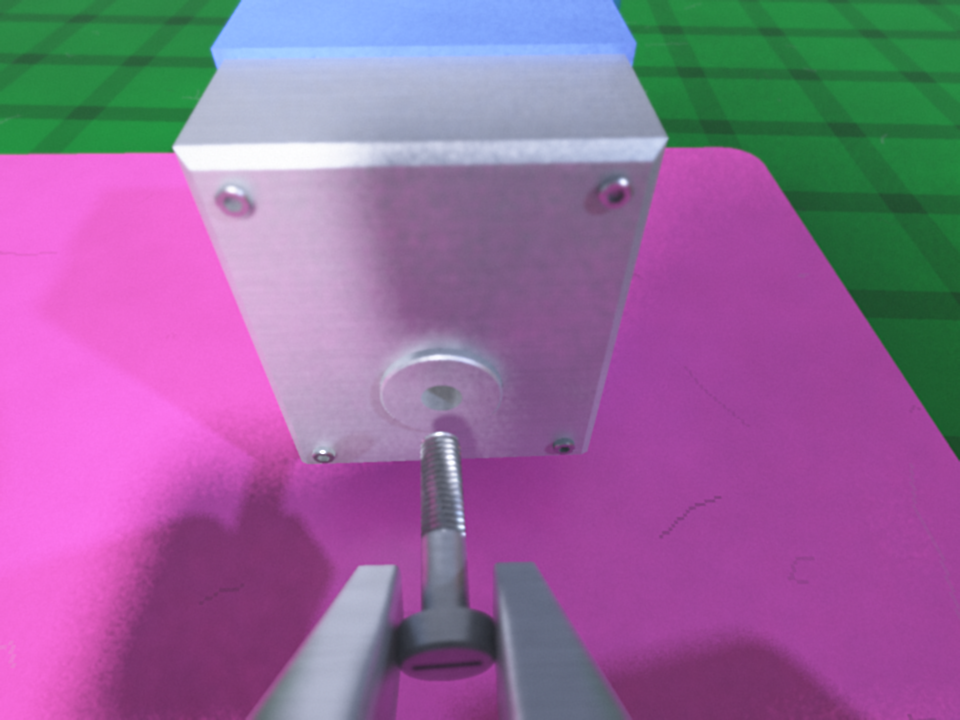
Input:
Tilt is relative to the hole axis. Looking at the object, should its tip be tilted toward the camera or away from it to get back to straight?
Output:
toward

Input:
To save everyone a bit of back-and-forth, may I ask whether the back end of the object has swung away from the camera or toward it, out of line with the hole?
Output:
Toward

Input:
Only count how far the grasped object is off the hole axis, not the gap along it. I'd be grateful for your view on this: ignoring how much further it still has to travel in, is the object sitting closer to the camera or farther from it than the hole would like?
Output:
closer
